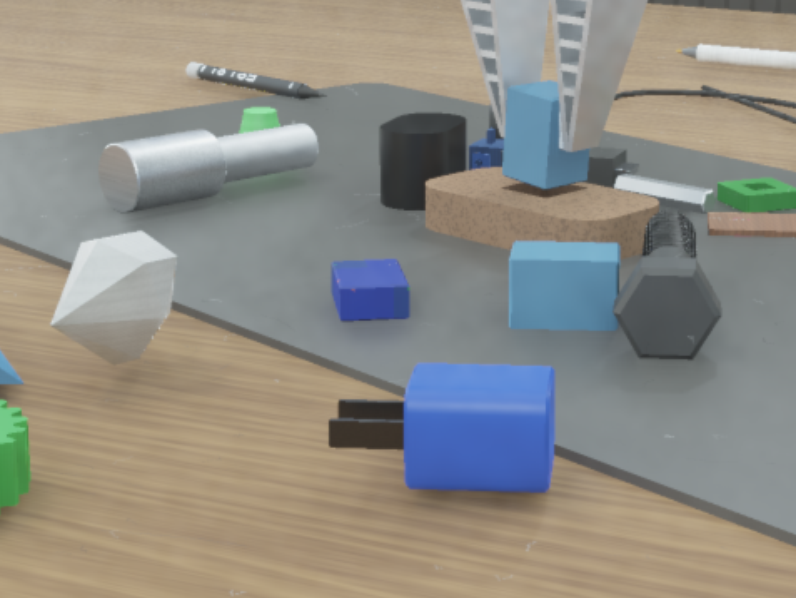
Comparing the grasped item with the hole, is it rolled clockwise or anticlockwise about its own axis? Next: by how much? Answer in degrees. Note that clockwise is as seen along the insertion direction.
Clockwise, 2°

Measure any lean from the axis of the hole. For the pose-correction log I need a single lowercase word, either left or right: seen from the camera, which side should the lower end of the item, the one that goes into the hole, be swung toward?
right

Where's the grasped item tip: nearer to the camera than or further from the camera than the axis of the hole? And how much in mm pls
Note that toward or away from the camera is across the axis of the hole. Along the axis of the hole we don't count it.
Unclear from this view: somewhere between 4.0 mm nearer and 7.0 mm further. A closer look or another angle would help.

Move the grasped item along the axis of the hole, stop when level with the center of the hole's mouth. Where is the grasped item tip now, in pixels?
[544, 187]

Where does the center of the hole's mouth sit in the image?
[544, 187]

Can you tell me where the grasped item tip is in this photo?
[544, 178]

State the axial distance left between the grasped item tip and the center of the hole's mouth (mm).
3.0 mm

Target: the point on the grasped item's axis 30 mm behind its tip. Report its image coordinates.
[551, 90]

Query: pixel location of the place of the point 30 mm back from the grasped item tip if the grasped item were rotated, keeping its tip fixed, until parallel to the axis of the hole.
[545, 89]

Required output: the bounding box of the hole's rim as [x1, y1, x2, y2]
[499, 177, 588, 198]
